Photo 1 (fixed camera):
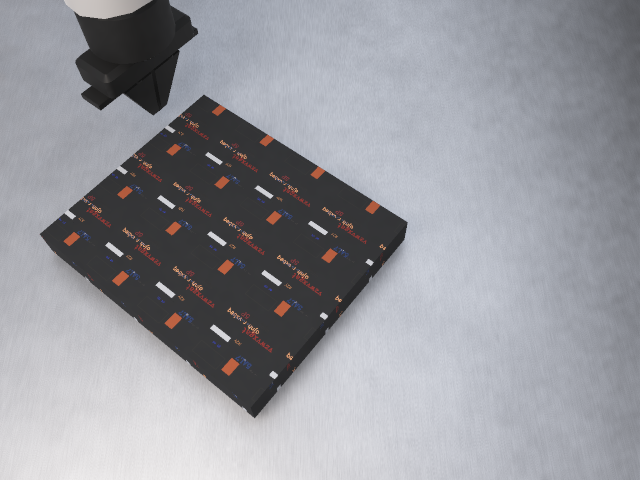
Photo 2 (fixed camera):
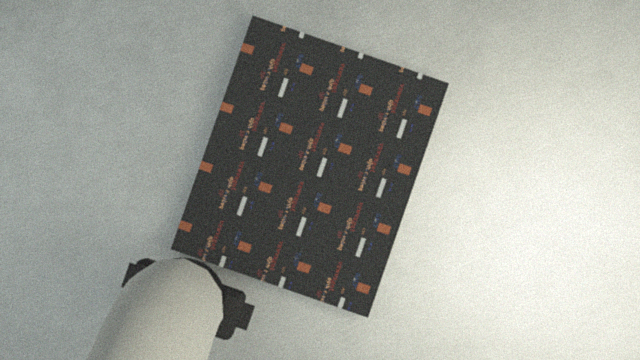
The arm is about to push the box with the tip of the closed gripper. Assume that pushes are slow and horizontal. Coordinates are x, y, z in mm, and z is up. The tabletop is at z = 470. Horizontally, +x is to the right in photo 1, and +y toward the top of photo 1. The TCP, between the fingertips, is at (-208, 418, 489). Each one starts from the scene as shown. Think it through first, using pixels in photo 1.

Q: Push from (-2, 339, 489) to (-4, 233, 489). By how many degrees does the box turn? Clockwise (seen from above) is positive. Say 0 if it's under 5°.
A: Center of mass: (226, 237)
Path: (399, 179) to (405, 298)
Looking along the push, its line passes 136 mm left of the center of mass.
Pushing on the left turns it clockwise.
Answer: 20

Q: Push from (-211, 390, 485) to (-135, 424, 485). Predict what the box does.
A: Center of mass: (226, 237)
Path: (150, 136) to (242, 105)
Looking along the push, its line passes 121 mm left of the center of mass.
Pushing on the left turns it clockwise.
Answer: It slides, and turns clockwise by about 15° (seen from above).
